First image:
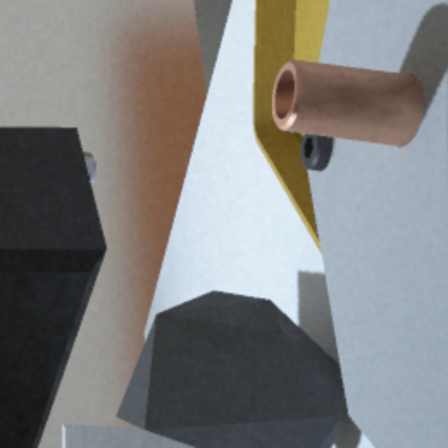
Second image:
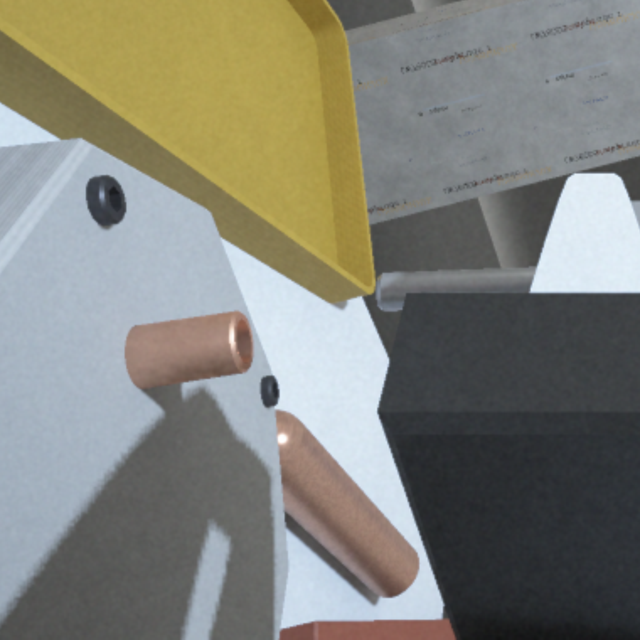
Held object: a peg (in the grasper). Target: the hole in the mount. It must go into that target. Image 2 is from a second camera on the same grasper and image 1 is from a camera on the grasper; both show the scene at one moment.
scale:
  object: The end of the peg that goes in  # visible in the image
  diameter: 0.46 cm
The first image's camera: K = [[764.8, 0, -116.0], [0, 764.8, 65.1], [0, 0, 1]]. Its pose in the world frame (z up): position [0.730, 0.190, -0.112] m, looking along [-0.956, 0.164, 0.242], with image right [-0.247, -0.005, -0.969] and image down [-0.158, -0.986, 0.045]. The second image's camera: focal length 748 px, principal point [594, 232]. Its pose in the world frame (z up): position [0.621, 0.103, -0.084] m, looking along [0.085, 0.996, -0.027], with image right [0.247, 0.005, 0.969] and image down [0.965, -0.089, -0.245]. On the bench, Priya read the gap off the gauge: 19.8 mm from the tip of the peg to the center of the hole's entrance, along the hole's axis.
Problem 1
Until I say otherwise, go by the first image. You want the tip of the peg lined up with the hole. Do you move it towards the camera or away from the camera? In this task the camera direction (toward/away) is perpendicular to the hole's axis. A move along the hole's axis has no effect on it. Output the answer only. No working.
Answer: Towards
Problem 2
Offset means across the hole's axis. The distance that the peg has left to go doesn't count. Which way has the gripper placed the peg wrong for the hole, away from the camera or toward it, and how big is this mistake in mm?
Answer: Away from the camera, 4 mm.
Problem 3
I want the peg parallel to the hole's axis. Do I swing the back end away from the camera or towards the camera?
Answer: Away
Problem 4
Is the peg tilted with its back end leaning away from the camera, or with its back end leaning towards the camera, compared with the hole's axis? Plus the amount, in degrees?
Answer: Towards, 6°
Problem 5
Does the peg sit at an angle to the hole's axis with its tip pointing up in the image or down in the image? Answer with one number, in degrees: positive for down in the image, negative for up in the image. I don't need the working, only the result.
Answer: 0
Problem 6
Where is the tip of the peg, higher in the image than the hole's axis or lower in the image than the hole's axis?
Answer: Lower
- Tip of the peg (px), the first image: [92, 171]
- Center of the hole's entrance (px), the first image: [284, 94]
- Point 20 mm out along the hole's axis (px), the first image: [108, 70]
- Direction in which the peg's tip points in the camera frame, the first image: [0.99, 0.14, -0.04]
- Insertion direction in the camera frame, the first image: [0.98, 0.14, -0.15]
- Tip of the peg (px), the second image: [378, 292]
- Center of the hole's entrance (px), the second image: [244, 341]
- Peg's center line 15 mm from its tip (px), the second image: [503, 286]
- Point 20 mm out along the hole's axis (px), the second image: [397, 318]
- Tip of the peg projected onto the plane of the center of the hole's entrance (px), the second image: [205, 317]
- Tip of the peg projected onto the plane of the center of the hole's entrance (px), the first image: [258, 197]
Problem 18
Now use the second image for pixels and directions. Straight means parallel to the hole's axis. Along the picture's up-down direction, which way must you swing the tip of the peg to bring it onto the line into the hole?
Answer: Downward
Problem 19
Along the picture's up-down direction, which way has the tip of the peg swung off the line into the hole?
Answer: Upward
